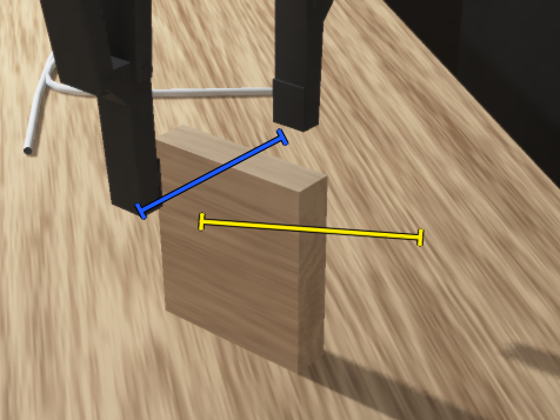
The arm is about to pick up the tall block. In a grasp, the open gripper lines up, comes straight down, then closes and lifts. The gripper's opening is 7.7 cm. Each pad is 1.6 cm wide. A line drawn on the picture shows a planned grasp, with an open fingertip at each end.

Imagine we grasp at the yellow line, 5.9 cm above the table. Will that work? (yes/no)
no
